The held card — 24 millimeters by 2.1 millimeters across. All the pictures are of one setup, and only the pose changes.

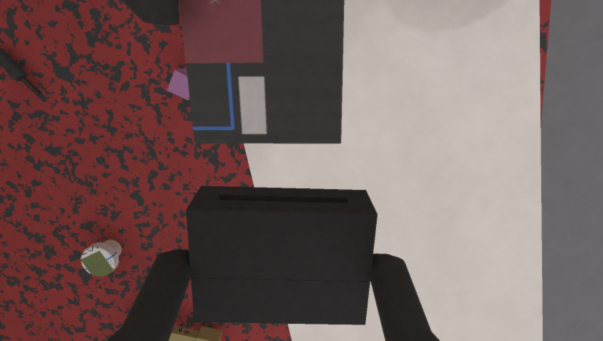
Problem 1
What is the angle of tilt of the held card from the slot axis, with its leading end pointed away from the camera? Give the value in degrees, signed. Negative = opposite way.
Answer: 0
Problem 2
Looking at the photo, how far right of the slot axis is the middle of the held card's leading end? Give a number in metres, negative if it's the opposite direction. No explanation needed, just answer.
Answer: -0.0028
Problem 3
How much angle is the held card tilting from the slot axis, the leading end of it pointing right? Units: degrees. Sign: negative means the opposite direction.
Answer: 3
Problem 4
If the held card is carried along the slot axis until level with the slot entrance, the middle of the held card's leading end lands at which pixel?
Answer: [267, 209]

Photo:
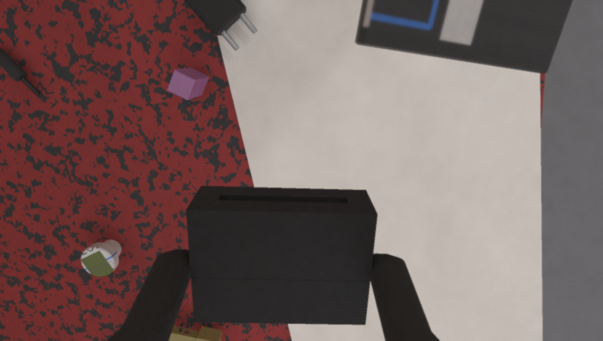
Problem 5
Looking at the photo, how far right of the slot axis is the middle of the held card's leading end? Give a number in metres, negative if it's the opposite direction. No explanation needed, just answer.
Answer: 0.0221
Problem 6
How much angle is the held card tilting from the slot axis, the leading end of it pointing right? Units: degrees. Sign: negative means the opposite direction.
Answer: -6
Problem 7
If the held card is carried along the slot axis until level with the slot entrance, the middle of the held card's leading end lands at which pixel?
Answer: [423, 276]

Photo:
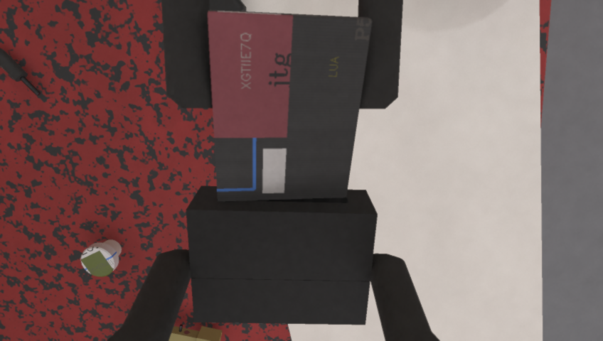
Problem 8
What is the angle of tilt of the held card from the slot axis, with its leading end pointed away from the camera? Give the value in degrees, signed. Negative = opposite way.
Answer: 10
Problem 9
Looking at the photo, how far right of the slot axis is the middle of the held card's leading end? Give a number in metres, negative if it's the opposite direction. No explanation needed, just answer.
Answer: 0.0000
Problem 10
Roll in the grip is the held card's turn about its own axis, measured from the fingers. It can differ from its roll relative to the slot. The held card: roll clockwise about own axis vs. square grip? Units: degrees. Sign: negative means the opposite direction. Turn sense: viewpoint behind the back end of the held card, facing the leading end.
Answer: 0
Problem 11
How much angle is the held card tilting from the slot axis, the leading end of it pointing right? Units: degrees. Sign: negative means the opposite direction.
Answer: -1
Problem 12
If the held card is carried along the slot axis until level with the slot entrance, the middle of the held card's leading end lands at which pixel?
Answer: [283, 198]

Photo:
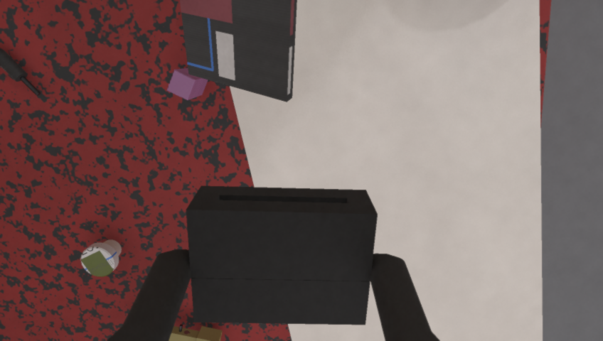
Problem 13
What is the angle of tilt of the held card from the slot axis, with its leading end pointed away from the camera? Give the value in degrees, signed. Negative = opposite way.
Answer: 17
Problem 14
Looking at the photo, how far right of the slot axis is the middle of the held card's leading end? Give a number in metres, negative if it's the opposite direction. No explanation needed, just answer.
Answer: -0.0087
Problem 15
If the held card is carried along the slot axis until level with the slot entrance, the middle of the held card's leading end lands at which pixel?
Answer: [240, 172]

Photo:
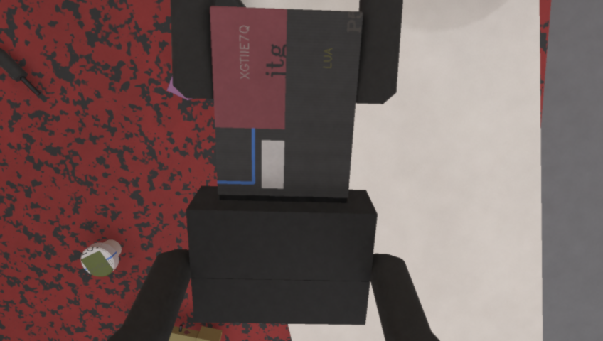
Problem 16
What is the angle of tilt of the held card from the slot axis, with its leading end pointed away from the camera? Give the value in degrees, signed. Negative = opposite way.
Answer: 0
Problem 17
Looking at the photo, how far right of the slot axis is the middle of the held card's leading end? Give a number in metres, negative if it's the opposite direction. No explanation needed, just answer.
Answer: 0.0000
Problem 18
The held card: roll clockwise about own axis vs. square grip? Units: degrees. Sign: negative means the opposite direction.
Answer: 0
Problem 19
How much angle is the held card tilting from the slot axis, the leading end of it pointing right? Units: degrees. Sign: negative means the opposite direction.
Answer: 0
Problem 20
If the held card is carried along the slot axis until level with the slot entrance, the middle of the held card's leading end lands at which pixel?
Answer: [283, 198]
